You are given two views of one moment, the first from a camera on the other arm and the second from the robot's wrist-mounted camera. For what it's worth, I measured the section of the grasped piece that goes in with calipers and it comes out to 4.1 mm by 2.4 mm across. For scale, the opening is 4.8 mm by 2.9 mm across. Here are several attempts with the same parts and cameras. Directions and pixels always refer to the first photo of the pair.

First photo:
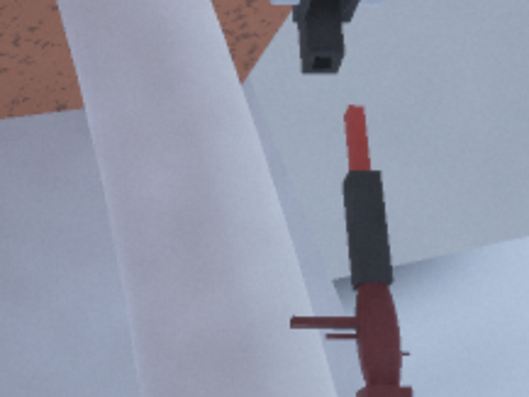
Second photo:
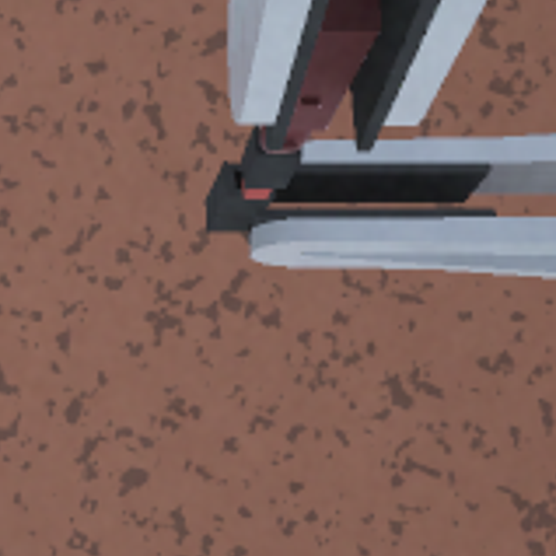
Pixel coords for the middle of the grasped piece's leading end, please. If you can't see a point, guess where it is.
(354, 109)
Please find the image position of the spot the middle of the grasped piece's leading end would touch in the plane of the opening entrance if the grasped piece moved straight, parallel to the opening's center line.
(348, 65)
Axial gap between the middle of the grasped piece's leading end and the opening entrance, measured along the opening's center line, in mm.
7.5 mm

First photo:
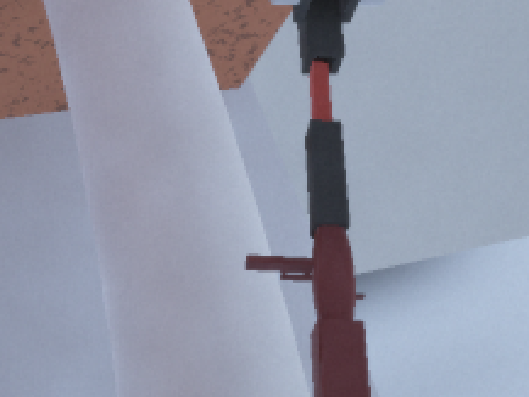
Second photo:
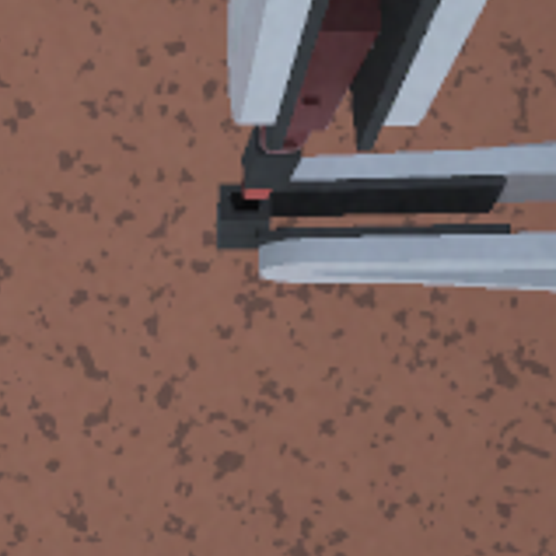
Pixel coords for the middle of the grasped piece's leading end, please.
(318, 68)
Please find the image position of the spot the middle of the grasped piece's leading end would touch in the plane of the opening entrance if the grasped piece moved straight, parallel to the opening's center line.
(317, 59)
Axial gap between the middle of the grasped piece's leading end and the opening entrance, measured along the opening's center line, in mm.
1.5 mm

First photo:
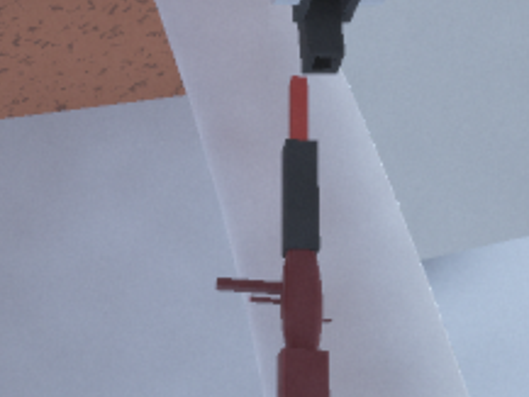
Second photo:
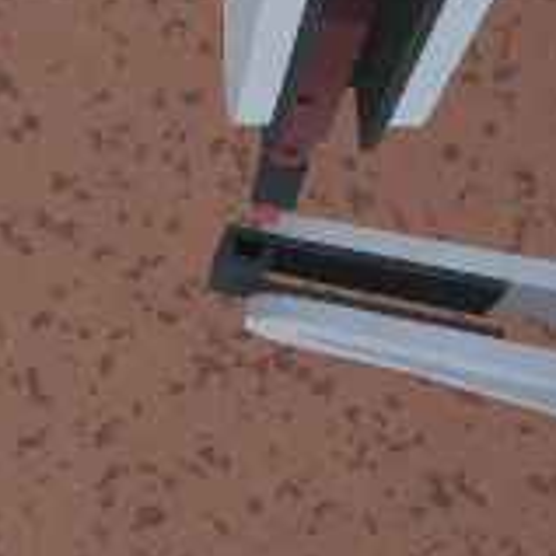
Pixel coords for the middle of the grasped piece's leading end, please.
(298, 80)
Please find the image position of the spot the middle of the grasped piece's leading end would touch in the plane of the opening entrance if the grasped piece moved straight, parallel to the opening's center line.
(296, 59)
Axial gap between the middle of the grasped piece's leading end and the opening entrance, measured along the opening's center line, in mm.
3.7 mm

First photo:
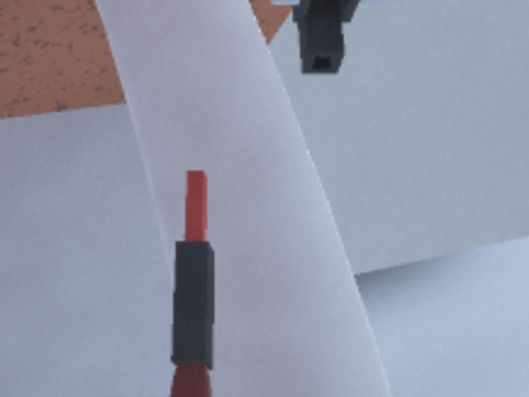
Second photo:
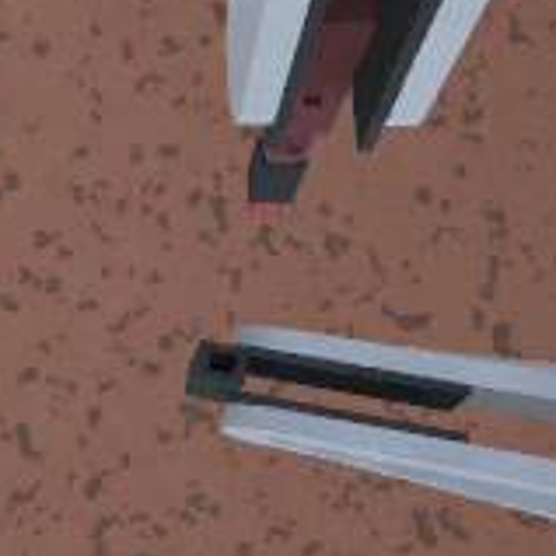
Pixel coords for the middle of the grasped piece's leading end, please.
(197, 174)
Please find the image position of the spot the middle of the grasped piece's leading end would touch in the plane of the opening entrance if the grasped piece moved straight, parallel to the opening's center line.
(195, 59)
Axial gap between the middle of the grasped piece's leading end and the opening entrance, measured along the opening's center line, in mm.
18.5 mm
